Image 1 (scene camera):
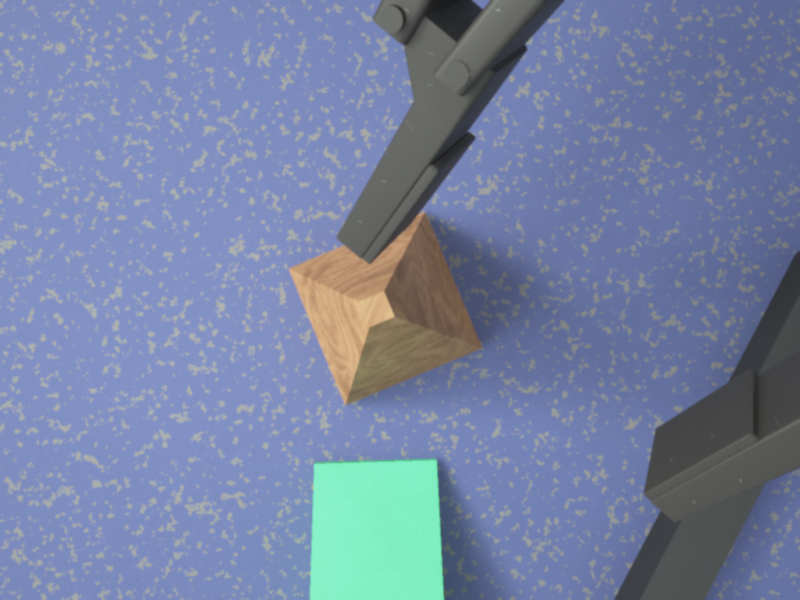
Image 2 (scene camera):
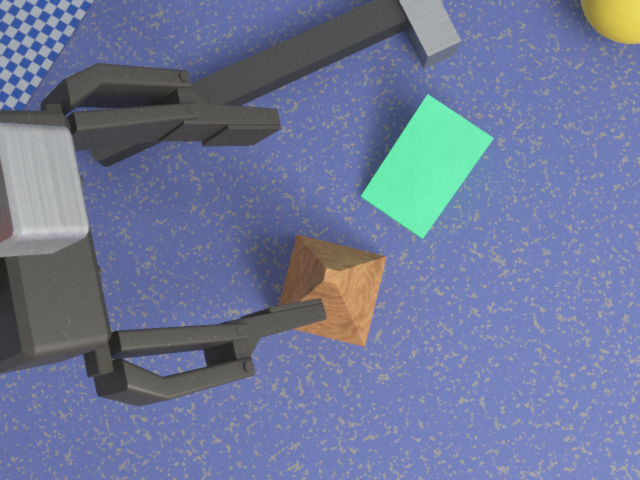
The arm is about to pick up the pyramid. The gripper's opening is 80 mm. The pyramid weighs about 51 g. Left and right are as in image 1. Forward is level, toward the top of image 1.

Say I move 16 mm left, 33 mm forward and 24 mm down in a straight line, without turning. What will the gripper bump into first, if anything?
Nothing
